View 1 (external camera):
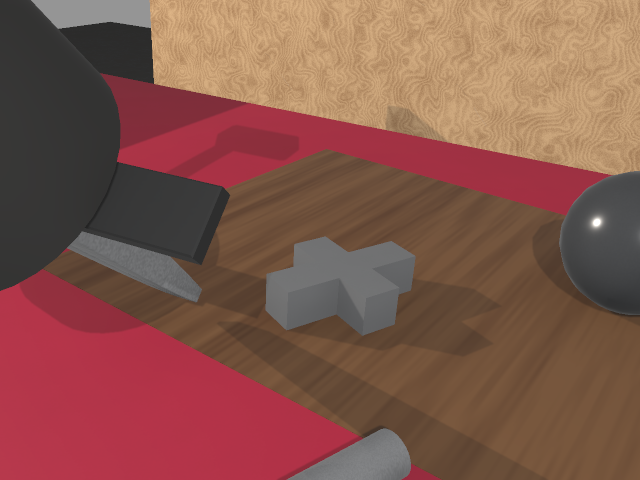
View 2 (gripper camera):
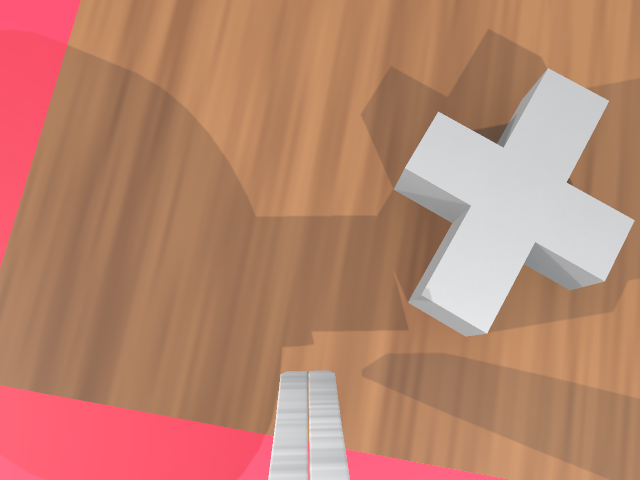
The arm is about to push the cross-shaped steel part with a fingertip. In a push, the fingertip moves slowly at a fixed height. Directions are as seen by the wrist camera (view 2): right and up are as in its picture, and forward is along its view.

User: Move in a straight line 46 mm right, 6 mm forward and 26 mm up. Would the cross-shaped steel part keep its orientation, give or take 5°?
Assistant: No.

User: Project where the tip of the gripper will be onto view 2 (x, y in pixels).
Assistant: [483, 271]

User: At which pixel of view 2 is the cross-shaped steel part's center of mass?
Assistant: [506, 203]
